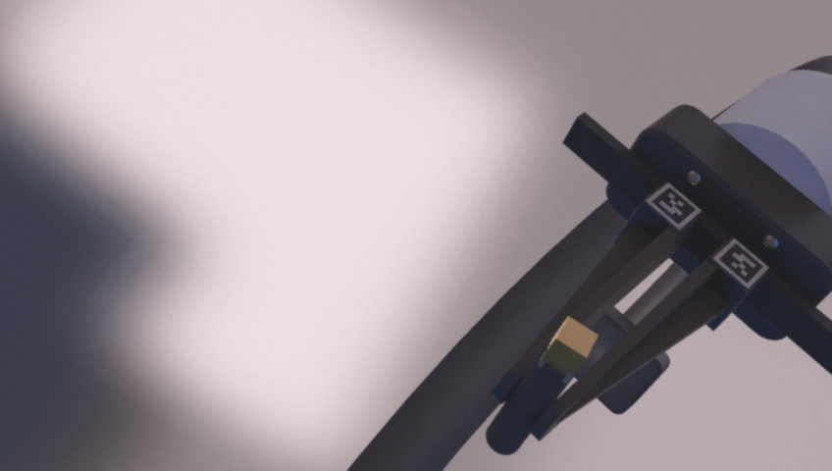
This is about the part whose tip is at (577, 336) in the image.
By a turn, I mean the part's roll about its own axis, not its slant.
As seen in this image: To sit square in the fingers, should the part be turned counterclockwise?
No
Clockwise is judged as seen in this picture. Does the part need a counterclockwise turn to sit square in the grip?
No
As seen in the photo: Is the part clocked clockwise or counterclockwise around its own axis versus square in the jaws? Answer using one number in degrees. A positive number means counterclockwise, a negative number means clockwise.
14
